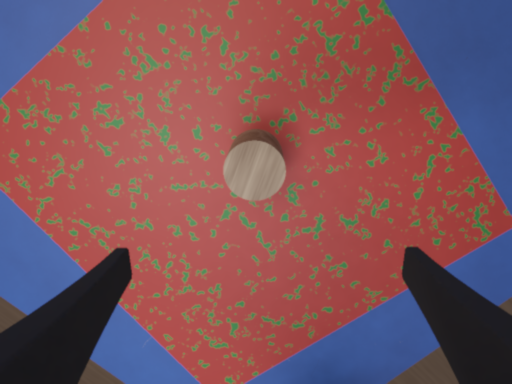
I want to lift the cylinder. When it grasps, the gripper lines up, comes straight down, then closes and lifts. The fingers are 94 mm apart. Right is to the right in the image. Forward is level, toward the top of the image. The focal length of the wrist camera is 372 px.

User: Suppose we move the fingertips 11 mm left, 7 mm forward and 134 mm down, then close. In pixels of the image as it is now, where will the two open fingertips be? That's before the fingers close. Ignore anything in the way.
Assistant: (180, 153) and (318, 151)

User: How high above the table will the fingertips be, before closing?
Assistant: 14 mm

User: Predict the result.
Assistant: It's held firmly, and lifts cleanly.

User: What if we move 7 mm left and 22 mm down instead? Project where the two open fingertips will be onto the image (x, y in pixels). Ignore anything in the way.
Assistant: (131, 234) and (366, 233)

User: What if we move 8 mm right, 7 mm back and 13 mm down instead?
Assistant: (165, 260) and (411, 259)

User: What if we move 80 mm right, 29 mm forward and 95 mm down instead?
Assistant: (324, 131) and (495, 130)

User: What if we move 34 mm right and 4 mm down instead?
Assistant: (229, 257) and (498, 257)

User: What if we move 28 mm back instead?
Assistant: (139, 329) and (393, 329)

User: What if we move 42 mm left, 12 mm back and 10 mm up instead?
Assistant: (1, 306) and (280, 306)

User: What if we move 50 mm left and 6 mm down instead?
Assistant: (1, 252) and (257, 251)

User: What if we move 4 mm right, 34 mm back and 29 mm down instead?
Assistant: (168, 295) and (378, 295)
